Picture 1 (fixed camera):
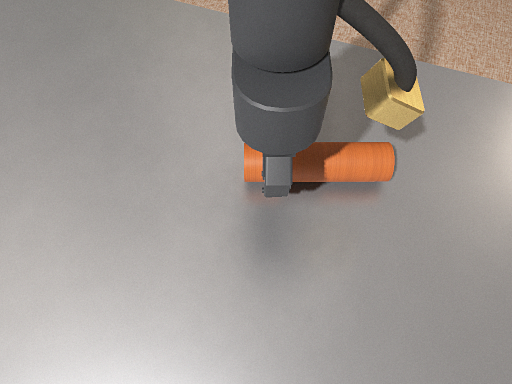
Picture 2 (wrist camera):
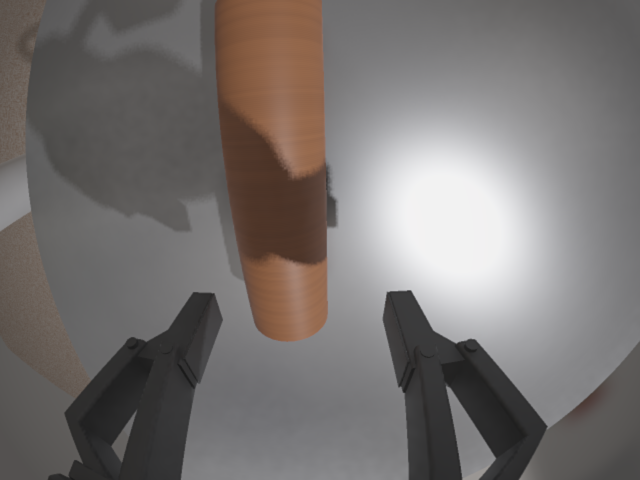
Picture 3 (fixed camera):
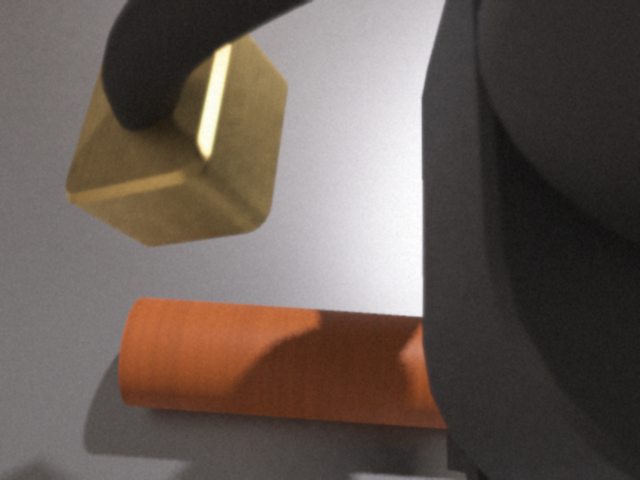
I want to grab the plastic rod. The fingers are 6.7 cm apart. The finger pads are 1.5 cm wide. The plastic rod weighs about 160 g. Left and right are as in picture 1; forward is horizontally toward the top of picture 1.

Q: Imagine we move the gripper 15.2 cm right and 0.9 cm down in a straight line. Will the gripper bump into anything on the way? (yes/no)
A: no
